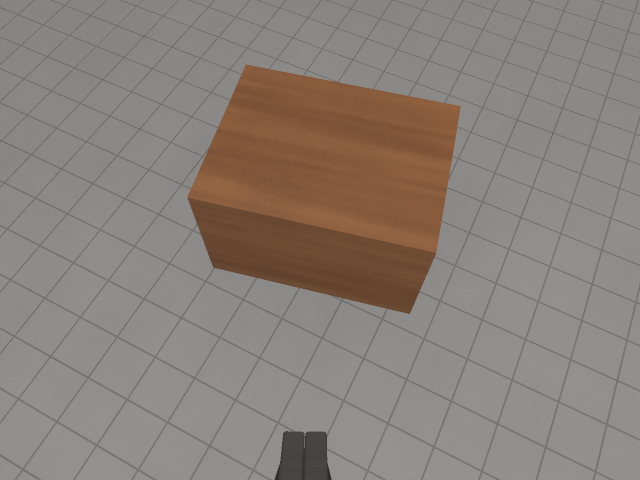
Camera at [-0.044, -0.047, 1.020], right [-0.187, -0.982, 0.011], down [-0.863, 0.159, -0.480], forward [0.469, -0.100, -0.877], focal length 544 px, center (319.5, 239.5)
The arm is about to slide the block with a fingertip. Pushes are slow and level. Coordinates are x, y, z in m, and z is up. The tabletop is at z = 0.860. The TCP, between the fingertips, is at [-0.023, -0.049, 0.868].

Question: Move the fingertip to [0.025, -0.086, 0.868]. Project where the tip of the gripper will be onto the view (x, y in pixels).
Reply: [398, 263]

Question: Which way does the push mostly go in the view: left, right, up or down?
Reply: up

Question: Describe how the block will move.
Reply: It slides, and turns counterclockwise by about 20° (seen from above).

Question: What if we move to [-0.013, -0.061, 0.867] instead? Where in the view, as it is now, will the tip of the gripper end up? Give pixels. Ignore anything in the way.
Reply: [344, 400]

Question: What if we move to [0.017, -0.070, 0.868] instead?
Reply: [351, 296]
